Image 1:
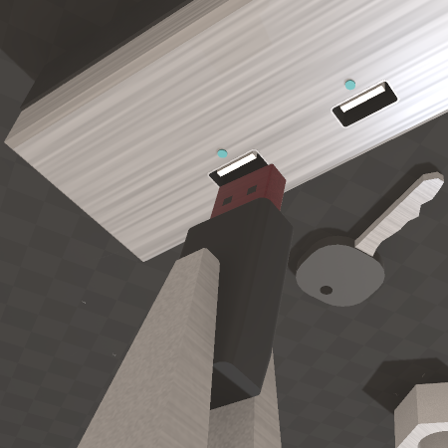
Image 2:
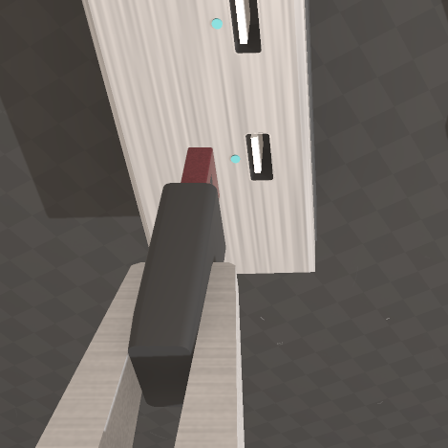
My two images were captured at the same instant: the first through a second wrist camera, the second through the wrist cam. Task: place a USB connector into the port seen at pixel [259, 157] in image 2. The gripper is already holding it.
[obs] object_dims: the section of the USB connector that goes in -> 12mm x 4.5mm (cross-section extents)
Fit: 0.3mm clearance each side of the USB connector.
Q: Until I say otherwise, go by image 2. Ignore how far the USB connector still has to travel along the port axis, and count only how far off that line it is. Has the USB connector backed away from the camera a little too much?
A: No
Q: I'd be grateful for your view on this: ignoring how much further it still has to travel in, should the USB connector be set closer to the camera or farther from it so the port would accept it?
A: farther
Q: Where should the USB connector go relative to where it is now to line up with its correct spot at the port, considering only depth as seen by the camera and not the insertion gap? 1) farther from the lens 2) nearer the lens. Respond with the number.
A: 1
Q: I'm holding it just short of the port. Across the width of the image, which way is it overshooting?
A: To the left.
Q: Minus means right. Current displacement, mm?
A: 10.6 mm
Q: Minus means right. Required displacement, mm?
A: -10.6 mm
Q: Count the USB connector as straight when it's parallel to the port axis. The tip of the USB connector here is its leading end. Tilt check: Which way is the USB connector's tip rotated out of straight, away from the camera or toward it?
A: The tip is rotated 3° toward the camera.
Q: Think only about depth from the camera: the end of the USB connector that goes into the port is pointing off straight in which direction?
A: Toward the camera
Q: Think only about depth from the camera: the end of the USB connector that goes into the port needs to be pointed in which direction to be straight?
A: Away from the camera
